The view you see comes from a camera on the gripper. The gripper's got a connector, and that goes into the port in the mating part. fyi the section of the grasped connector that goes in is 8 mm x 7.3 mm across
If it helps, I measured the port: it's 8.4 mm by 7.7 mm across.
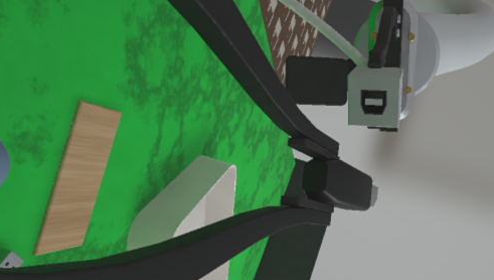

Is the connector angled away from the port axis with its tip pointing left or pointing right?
right
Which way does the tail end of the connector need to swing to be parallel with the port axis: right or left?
right
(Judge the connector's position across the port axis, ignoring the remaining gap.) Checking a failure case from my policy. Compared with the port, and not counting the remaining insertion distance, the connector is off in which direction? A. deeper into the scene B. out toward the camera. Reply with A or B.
A
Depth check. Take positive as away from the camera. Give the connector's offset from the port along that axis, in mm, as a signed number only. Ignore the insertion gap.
+31.4
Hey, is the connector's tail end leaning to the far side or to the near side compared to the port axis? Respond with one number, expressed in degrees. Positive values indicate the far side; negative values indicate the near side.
-28
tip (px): (367, 196)
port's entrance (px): (373, 102)
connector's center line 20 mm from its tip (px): (348, 189)
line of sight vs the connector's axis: 19°
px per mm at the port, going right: 2.7
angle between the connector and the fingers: 0°
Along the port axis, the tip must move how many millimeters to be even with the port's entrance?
Can't tell exactly when looking along the axis: about 6 to 22 mm. A side view would help.
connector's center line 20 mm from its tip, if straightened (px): (360, 223)
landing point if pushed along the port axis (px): (370, 183)
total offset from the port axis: 32.6 mm
